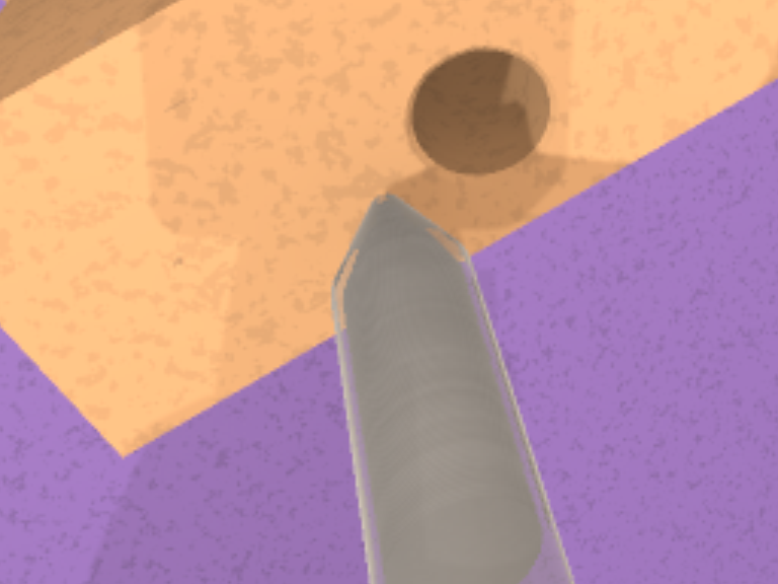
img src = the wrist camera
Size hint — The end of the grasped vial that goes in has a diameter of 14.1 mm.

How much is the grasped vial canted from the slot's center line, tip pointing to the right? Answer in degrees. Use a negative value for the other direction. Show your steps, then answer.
Tip at [385, 207]
30 mm back along its center line: [435, 426]
If it were straight, that would be at [393, 408]
The difference has a component of 38.4 px to the right
At about 12.26 px/mm, that's 38.4 / 12.26 = 3.1 mm
Its tail end leans asin(3.1 / 30) = 6° that way, so its tip points to the left
So: -6
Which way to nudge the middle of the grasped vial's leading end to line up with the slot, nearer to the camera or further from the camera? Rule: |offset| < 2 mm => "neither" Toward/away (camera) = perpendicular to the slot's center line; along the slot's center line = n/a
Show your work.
Tip at [385, 207], slot at [482, 116]
Gap along the axis ≈ 2.4 mm
Pushed straight in, it lands at [384, 195]
Its miss has a component of 61.6 px further from the camera
Scale that way ≈ 8.0 px/mm
Offset = 61.6 / 8.0 = 7.7 mm
So: Nearer
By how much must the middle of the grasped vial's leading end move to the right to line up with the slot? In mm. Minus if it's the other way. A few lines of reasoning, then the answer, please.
Tip at [385, 207], slot at [482, 116]
Gap along the axis ≈ 2.4 mm
Pushed straight in, it lands at [384, 195]
Its miss has a component of 106.9 px to the left
Scale that way ≈ 9.16 px/mm
Offset = 106.9 / 9.16 = 11.7 mm
So: 11.7
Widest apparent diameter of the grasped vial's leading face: 33 px
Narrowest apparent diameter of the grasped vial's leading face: 26 px
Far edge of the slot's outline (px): [489, 177]
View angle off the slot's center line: 29°
